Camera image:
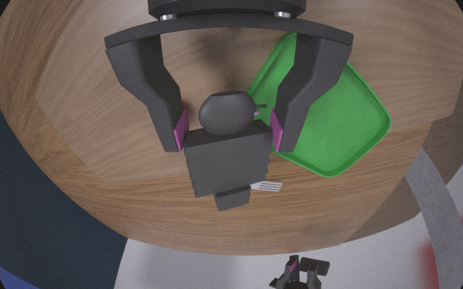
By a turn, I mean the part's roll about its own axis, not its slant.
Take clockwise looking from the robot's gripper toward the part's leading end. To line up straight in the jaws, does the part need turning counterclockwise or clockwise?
clockwise
